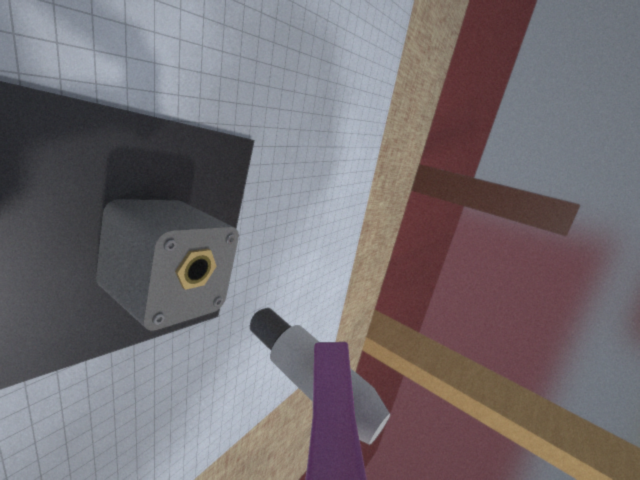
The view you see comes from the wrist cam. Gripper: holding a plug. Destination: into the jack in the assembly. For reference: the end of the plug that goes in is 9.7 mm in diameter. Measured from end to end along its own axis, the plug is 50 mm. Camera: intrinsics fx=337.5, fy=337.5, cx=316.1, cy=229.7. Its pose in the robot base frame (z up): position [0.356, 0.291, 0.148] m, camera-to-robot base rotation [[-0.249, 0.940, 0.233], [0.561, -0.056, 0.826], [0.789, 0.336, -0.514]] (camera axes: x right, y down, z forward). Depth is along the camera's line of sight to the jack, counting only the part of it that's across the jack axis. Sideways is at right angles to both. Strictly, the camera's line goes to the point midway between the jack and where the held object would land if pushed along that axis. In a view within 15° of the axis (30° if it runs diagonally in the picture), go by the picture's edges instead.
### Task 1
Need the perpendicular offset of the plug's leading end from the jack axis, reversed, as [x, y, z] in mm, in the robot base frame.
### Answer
[1.4, 6.1, 0.0]

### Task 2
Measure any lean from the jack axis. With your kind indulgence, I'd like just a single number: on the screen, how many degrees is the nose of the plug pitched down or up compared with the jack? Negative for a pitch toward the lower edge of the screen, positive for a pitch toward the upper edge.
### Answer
+7°

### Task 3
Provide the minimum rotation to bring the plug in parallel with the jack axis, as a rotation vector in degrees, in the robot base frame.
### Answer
[-3, -7, 0]

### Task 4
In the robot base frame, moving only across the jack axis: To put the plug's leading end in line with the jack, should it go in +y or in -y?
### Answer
+y

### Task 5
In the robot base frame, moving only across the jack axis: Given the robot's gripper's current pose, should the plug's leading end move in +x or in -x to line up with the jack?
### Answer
+x

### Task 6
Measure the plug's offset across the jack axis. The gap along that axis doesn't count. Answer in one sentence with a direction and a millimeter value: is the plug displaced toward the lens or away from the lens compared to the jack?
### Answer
It is displaced 5.8 mm toward the lens.
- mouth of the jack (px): (198, 269)
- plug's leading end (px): (258, 317)
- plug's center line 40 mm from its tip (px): (351, 402)
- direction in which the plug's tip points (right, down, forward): [-0.73, -0.45, 0.52]
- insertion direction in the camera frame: [-0.79, -0.34, 0.51]

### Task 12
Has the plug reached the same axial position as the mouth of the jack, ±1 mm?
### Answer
no
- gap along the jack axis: 41.3 mm
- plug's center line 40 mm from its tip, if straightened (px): (360, 385)
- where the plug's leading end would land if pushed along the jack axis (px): (185, 268)
